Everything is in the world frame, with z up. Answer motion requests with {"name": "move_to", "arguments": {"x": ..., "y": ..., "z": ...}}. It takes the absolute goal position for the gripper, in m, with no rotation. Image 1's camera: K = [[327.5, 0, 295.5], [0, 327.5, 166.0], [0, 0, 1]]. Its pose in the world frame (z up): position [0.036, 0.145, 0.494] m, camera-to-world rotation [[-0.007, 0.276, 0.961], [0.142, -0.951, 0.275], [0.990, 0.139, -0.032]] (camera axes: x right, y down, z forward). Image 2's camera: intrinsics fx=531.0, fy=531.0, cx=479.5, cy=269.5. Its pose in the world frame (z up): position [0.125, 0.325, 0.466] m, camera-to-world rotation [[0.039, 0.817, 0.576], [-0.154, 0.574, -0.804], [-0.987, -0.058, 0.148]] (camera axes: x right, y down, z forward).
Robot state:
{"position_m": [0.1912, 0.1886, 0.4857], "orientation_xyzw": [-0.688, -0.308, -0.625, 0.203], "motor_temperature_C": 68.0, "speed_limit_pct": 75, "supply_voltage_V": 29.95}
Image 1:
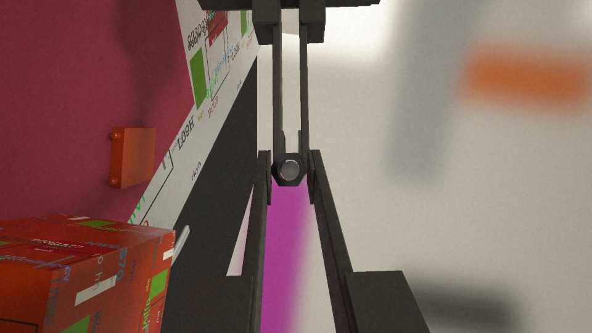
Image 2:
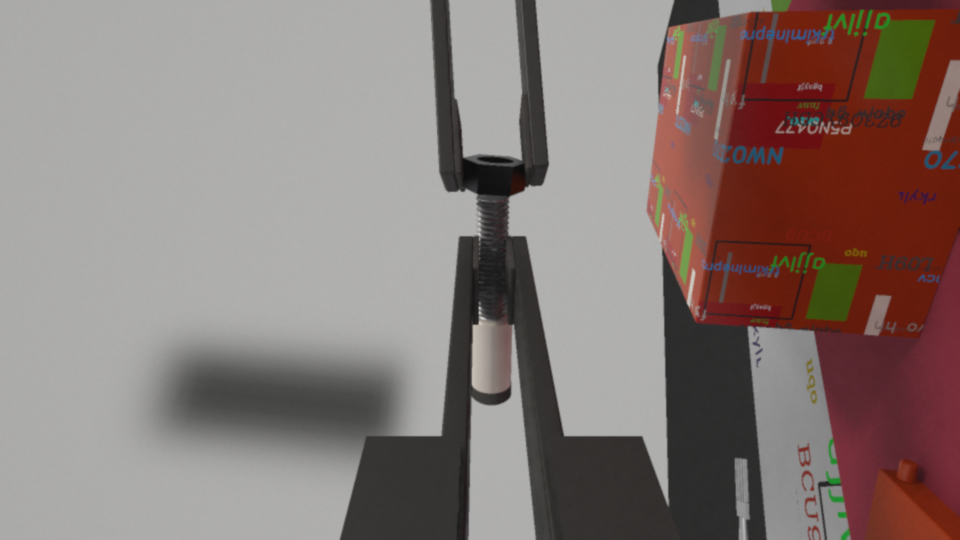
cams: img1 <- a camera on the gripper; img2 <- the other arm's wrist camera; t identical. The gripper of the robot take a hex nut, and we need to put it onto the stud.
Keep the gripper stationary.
{"name": "move_to", "arguments": {"x": 0.1912, "y": 0.1886, "z": 0.4857}}

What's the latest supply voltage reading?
29.95 V

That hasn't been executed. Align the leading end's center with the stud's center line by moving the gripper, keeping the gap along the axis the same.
{"name": "move_to", "arguments": {"x": 0.1912, "y": 0.1886, "z": 0.4857}}
